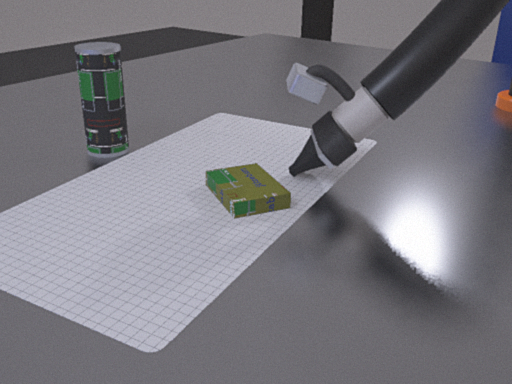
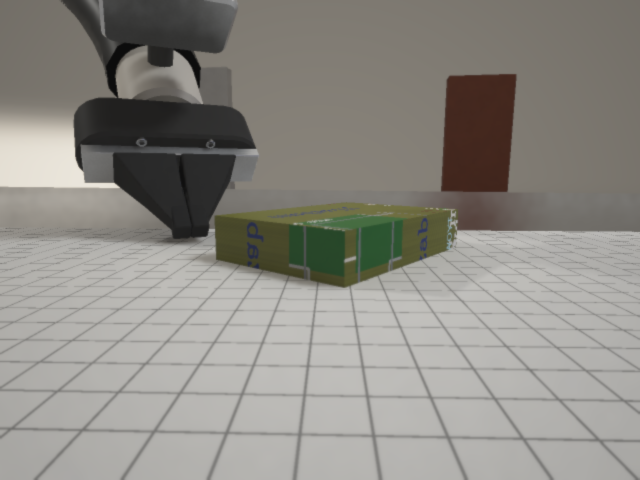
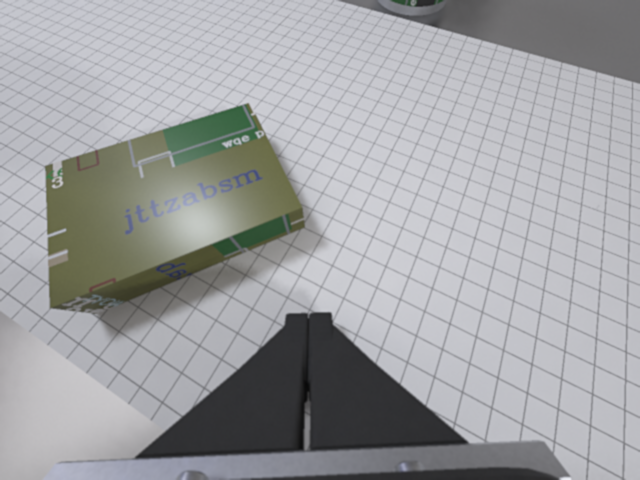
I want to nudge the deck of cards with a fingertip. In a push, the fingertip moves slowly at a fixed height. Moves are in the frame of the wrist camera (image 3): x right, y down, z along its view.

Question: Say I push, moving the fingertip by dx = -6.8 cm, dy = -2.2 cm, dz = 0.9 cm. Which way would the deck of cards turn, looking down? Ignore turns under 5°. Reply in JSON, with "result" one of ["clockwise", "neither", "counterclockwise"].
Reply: {"result": "clockwise"}

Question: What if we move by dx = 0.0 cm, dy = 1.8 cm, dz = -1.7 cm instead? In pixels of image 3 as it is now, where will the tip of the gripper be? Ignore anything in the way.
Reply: [306, 402]
